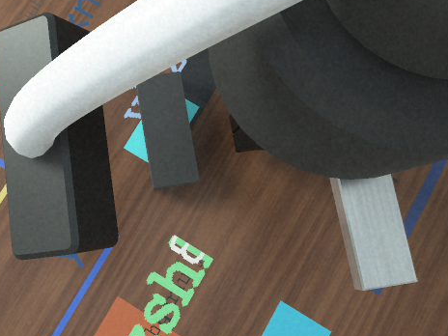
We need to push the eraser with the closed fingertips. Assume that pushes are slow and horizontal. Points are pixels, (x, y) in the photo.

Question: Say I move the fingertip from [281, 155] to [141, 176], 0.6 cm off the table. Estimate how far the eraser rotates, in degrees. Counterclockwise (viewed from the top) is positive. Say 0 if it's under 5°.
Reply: -53
